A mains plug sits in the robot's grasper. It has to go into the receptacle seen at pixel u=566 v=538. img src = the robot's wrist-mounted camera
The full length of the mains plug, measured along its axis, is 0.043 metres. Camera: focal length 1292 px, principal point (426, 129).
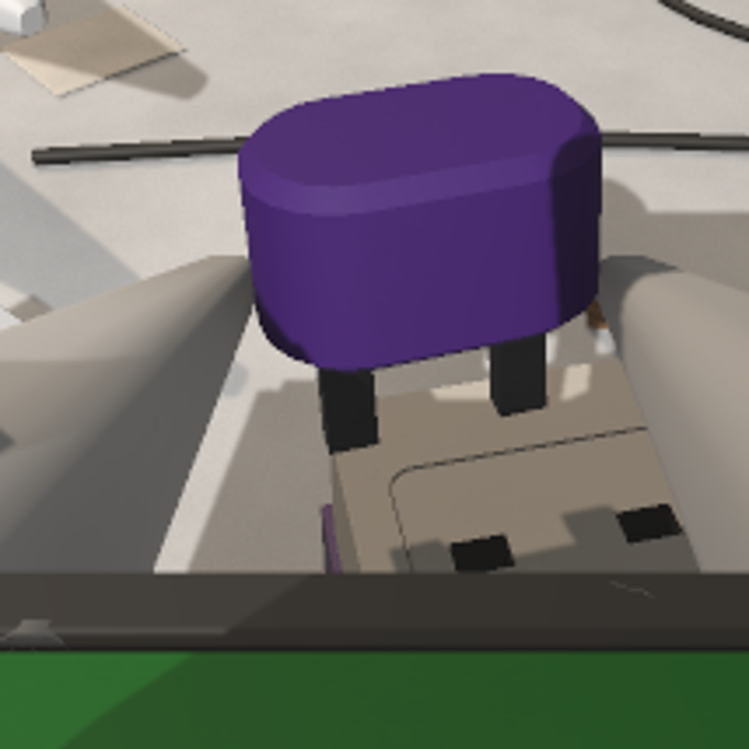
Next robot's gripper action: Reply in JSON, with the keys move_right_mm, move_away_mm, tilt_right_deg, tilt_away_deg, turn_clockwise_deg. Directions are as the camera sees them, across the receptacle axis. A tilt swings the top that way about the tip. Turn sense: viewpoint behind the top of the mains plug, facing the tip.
{"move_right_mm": 17.0, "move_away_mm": -7.3, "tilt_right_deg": 3, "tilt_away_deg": -5, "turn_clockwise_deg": 2}
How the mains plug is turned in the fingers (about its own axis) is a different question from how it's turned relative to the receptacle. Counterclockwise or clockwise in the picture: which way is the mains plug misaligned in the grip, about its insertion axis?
counterclockwise
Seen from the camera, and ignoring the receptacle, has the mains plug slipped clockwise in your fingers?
No
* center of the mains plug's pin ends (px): (436, 423)
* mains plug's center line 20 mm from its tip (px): (428, 292)
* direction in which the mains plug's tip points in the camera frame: [0.05, 0.89, 0.46]
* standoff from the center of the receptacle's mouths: 11 mm
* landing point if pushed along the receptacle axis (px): (435, 486)
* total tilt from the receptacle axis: 6°
